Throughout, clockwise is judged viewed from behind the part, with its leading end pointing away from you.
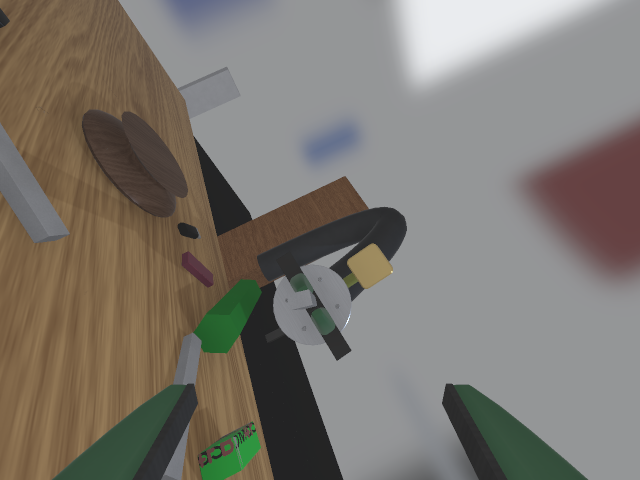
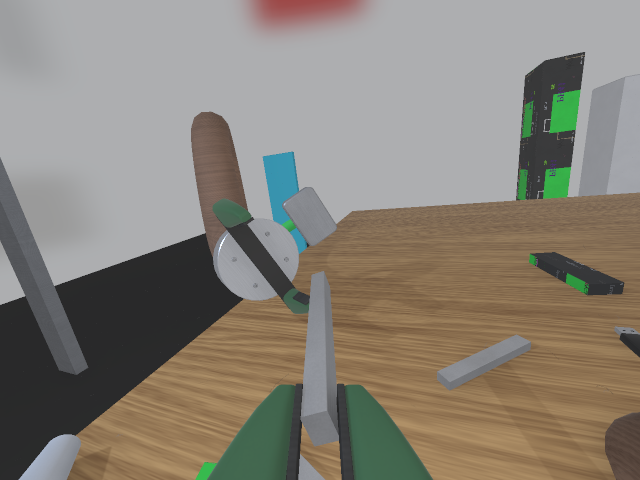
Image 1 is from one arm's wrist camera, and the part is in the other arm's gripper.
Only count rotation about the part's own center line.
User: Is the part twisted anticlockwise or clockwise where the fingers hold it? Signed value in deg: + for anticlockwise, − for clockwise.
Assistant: 19
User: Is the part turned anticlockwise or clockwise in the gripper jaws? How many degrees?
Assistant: 19° anticlockwise
